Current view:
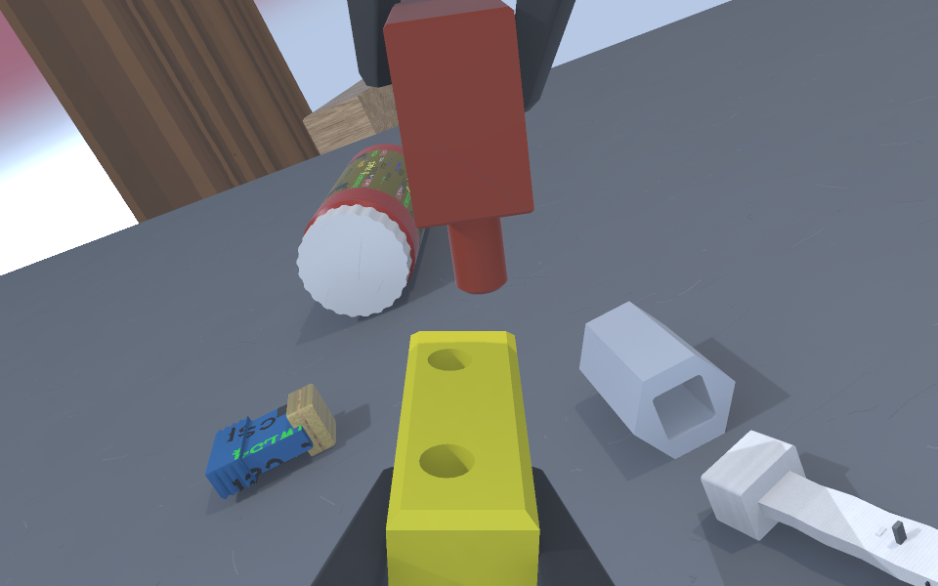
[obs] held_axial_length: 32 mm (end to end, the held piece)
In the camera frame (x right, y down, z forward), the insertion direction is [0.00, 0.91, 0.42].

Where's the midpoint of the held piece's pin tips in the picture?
[475, 245]
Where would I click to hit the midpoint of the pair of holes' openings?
[448, 404]
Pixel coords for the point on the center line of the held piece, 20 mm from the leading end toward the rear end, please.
[455, 99]
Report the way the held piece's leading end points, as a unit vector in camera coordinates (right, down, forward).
[0.13, 0.90, 0.41]
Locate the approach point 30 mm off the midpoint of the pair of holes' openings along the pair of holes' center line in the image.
[447, 214]
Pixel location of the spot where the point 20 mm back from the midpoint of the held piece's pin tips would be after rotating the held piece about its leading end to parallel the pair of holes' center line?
[476, 97]
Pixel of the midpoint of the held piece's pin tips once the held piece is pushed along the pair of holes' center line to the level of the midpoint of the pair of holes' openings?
[474, 403]
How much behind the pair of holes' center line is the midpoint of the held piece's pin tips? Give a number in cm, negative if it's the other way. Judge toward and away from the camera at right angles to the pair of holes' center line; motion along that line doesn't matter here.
0.04
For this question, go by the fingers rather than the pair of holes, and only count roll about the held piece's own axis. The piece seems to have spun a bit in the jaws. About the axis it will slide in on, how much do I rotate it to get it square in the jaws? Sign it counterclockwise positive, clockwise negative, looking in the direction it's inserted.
-27°
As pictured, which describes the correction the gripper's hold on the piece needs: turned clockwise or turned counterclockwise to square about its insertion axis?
It needs to be turned clockwise.
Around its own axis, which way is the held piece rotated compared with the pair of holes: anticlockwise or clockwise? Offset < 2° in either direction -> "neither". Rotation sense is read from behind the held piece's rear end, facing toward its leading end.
Anticlockwise
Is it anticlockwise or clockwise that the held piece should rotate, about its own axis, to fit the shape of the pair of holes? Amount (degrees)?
3° clockwise
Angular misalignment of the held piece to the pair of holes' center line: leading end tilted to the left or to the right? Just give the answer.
Right
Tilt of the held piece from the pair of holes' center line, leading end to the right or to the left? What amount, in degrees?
8° right
